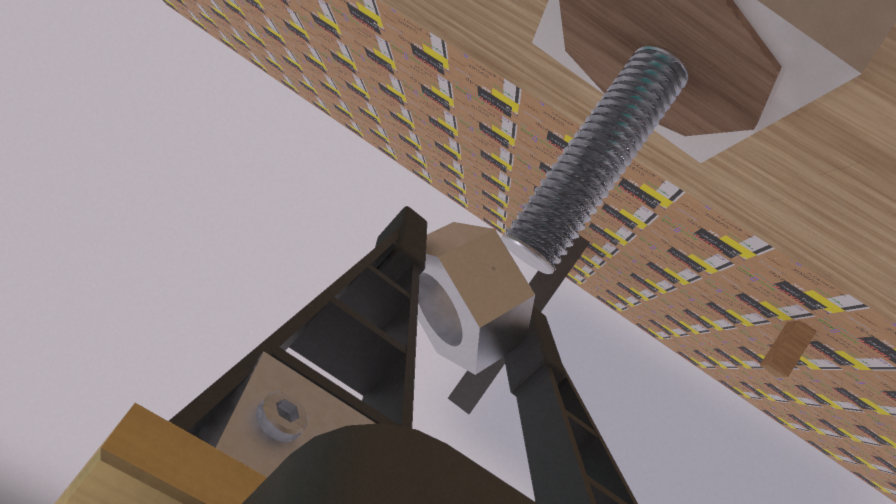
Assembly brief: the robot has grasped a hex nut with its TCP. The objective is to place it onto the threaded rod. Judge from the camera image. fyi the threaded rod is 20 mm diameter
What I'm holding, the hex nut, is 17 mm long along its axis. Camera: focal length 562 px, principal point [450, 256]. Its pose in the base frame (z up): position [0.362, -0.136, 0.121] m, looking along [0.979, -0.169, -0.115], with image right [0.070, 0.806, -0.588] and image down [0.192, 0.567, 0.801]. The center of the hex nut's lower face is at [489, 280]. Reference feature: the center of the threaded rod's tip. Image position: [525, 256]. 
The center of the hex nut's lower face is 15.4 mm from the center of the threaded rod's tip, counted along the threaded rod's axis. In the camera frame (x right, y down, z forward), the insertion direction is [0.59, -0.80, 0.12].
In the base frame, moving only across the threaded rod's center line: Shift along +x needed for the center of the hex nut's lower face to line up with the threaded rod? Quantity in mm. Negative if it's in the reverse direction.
24
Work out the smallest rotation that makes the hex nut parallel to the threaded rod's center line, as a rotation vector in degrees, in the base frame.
[-21, 24, 0]
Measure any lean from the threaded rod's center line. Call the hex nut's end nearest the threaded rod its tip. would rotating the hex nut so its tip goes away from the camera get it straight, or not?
no
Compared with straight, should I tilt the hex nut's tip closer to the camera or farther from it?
Closer to the camera.
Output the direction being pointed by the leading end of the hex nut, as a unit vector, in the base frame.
[0.41, 0.34, -0.85]
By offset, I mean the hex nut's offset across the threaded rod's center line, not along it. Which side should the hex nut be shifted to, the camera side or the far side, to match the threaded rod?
The far side, 23 mm.
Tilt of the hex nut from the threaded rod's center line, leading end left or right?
right
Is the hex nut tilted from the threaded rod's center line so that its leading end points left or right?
right
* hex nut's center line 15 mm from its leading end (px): [443, 306]
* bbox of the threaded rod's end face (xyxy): [501, 238, 550, 274]
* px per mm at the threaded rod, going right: 3.3
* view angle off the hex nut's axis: 61.7 degrees
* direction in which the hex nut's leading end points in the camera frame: [0.80, -0.41, 0.44]
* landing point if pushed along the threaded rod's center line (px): [523, 234]
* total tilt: 32.1 degrees
